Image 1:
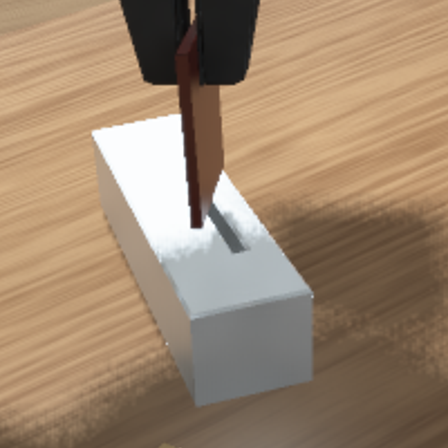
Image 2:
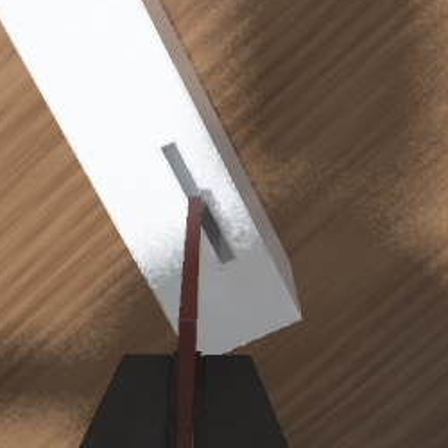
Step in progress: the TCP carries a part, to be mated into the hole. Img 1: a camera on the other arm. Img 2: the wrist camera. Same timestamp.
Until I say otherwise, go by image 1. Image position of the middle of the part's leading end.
(208, 196)
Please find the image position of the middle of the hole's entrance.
(219, 219)
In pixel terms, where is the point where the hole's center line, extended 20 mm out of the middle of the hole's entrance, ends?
(214, 123)
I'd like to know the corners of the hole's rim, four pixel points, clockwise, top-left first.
(194, 192), (206, 189), (247, 248), (233, 251)
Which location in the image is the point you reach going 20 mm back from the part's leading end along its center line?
(200, 94)
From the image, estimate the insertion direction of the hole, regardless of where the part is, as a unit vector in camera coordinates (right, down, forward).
[0.12, 0.83, 0.55]
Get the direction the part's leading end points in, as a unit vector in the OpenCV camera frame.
[0.14, 0.83, 0.55]
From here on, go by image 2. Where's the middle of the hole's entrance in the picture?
(198, 206)
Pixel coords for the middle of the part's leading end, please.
(193, 263)
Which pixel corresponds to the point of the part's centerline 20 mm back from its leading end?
(188, 342)
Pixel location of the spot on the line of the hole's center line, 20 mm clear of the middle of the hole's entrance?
(197, 270)
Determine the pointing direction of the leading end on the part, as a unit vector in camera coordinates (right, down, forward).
[-0.04, -0.24, 0.97]
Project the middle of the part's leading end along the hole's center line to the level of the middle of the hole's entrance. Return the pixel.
(193, 237)
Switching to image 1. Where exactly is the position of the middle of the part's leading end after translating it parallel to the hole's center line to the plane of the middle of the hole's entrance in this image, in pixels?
(210, 234)
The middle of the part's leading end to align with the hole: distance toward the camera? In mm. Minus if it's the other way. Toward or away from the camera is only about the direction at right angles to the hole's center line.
-5.7
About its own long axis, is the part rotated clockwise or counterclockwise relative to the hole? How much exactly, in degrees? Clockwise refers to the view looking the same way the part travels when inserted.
27 degrees clockwise
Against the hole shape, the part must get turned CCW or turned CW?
CCW
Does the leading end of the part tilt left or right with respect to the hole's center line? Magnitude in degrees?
1 degree right
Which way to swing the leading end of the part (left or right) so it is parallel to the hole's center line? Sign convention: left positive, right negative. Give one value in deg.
1
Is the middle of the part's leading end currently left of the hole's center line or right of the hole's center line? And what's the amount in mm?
1.8 mm left
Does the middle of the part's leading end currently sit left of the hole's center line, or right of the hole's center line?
left
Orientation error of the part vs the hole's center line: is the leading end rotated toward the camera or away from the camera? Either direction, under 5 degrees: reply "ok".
ok
